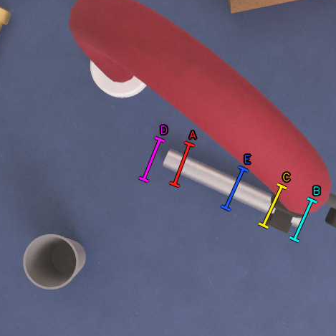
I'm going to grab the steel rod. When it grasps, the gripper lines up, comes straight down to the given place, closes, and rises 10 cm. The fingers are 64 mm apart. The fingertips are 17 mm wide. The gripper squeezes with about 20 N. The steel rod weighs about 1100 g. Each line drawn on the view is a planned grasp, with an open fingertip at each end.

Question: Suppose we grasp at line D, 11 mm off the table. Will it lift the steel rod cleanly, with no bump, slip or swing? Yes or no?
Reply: No
